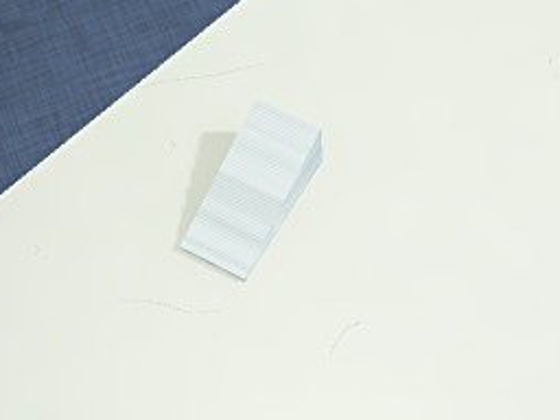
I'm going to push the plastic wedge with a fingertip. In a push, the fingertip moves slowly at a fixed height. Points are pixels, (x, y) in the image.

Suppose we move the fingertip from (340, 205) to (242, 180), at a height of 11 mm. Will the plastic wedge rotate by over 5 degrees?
Yes

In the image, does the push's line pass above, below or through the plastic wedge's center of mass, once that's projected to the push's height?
Below it

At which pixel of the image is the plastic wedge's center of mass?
(261, 178)

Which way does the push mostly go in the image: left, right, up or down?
left
